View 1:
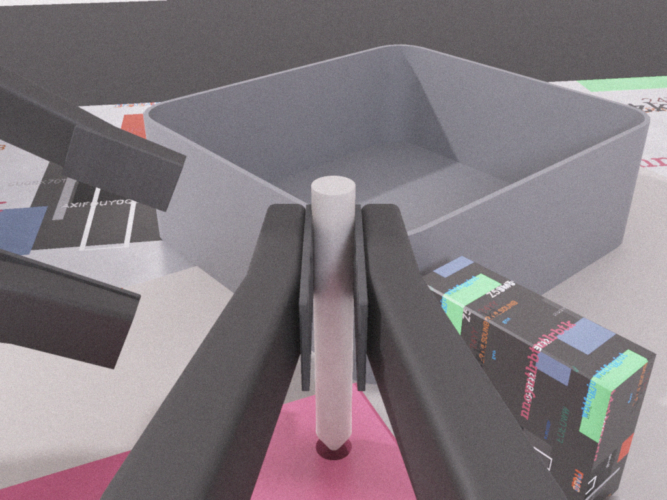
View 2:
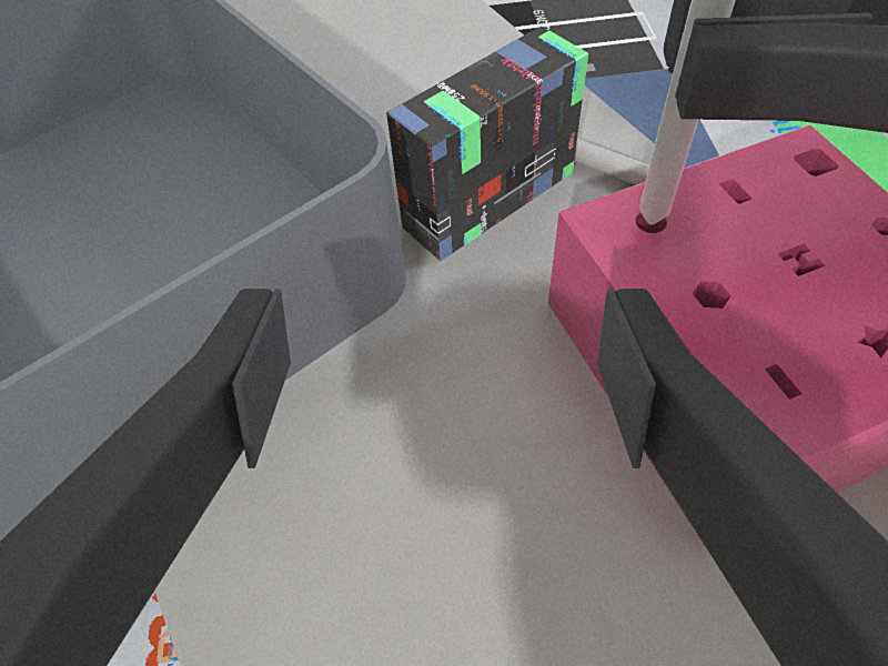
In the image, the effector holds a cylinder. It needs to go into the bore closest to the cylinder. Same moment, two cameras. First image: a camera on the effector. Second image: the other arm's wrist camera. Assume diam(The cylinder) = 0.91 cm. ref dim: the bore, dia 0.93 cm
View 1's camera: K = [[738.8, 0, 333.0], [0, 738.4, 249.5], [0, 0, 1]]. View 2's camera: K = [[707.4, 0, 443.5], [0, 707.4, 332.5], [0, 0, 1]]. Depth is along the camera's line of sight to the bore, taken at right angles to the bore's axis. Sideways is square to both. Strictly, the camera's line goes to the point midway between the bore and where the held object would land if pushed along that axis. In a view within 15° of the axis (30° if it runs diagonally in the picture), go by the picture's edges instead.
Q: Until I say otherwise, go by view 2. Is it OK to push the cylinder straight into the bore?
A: Yes. It's lined up and straight, so guide it straight in.
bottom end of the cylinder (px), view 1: (333, 446)
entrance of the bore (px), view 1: (333, 446)
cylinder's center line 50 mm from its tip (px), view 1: (333, 284)
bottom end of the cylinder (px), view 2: (651, 221)
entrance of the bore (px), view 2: (651, 221)
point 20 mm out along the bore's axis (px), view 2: (665, 171)
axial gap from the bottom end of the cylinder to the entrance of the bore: 0.2 mm
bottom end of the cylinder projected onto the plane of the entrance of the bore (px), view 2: (651, 221)
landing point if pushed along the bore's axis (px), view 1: (333, 446)
